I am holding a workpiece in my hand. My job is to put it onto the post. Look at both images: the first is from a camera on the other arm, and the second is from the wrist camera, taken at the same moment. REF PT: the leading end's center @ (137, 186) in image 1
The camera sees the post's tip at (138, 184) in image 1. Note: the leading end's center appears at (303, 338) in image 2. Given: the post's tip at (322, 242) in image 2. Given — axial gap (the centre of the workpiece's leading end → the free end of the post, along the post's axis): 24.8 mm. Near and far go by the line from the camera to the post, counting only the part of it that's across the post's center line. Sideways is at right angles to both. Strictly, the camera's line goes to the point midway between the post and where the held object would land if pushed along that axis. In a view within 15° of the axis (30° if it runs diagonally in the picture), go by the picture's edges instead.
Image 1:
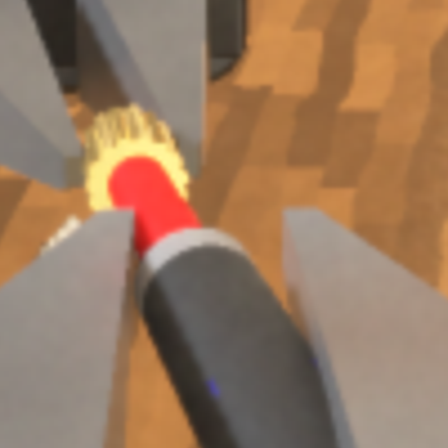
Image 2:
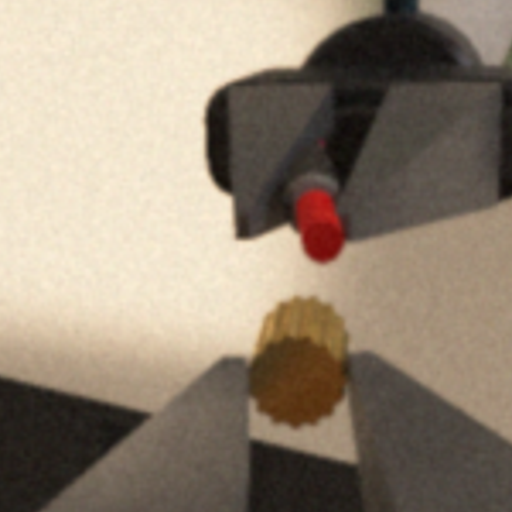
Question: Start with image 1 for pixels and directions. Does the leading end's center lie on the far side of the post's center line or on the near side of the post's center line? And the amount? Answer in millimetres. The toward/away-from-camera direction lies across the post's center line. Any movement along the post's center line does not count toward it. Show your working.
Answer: Image 1: leading end at (137, 186), post at (138, 184)
Image 2: leading end at (303, 338), post at (322, 242)
Let g be the gap along the axis, d the offset away from image 1's camera, and s the offset to the right in image 1
s ≈ -0.2 mm
In image 1 it looks -0.2 mm out along the axis: 0.38 g - 0.92 d = -0.2
In image 2 it looks 13.9 mm out along the axis: 0.23 g + 0.76 d - 0.61 s = 13.9
Solving: g = 25.0 mm, d = 10.6 mm
Answer: far side, 10.6 mm

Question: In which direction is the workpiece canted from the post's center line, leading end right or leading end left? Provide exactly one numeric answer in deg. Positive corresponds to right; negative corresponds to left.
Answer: -4
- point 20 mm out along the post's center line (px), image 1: (110, 135)
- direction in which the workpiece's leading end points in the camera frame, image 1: [0.12, 0.30, -0.95]
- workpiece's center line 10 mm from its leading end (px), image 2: (299, 361)
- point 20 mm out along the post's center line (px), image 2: (329, 271)
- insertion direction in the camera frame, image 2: [-0.03, -0.29, 0.96]
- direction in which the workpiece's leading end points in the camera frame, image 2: [0.07, -0.33, 0.94]
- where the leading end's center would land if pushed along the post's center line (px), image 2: (298, 295)
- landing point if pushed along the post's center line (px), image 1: (174, 252)
